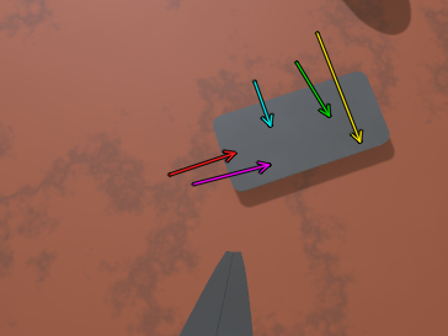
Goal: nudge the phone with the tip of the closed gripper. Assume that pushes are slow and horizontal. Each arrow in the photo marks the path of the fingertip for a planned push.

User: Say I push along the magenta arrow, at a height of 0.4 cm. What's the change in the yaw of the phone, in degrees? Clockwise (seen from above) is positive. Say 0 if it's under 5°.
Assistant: -7
